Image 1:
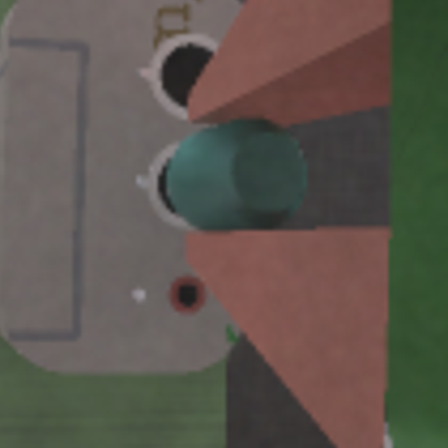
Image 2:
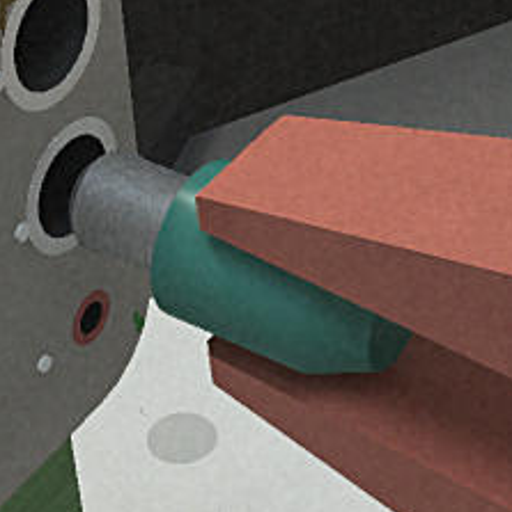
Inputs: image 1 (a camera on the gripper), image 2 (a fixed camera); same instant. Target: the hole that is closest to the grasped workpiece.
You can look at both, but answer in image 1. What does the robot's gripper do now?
It's lined up and straight, so slide it straight in.
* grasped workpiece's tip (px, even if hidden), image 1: (194, 184)
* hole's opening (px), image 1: (190, 185)
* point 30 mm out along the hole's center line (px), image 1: (245, 176)
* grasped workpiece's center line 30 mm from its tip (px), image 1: (251, 175)
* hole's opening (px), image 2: (72, 186)
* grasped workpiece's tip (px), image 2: (91, 194)
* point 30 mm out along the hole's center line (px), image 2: (309, 282)
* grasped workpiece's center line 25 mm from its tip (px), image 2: (288, 274)
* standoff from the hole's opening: 2.5 mm
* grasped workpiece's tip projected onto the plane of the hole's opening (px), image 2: (72, 186)
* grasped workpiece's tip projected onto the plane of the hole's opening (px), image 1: (190, 185)
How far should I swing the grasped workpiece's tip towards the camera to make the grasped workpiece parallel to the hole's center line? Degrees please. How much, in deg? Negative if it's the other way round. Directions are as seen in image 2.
0
